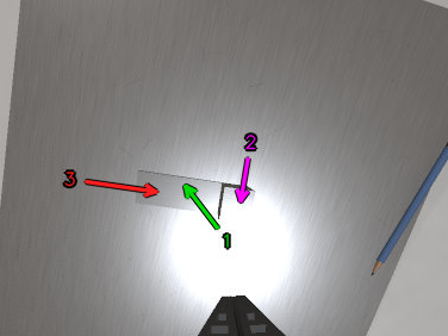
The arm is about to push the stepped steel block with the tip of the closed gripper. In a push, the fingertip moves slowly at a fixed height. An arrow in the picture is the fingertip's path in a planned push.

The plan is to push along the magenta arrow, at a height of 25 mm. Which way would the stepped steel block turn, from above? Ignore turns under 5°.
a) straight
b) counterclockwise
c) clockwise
c
